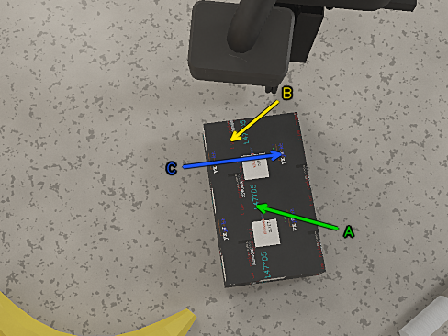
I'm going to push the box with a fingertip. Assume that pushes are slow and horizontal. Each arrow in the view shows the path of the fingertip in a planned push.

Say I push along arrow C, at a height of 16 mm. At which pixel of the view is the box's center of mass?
(260, 200)

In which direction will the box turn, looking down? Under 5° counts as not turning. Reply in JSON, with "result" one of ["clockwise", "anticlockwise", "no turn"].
{"result": "clockwise"}
